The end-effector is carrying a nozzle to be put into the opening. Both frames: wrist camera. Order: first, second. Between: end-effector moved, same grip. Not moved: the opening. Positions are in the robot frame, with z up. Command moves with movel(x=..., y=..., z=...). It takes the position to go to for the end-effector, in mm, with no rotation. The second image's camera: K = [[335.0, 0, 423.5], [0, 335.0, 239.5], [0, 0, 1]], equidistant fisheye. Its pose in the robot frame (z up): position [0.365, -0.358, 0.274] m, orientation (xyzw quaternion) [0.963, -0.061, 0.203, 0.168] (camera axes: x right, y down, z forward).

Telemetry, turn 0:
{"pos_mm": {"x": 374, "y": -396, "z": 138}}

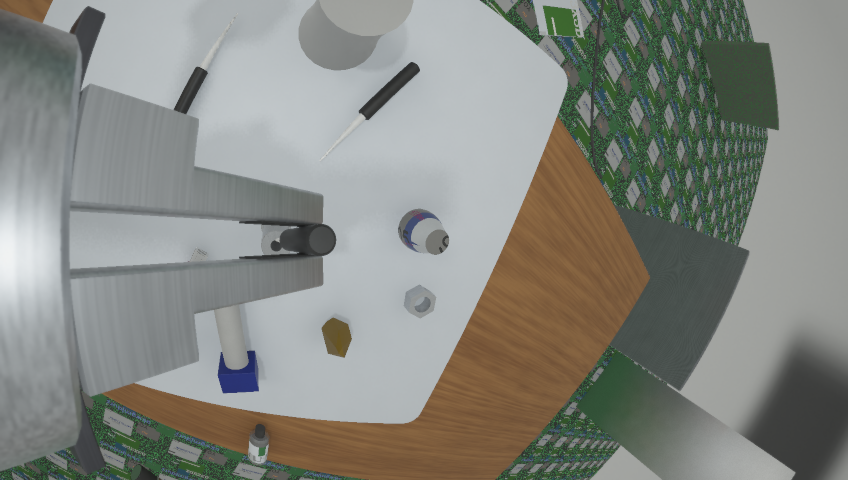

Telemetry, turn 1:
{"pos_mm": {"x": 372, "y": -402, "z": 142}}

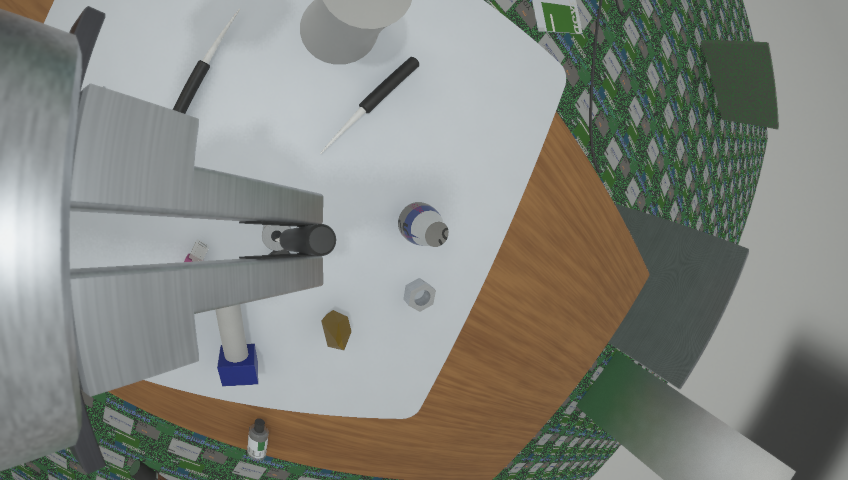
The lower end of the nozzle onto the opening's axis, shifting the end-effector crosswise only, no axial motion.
movel(x=373, y=-401, z=142)

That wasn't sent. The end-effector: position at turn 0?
{"x": 374, "y": -396, "z": 138}

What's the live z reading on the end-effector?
142 mm
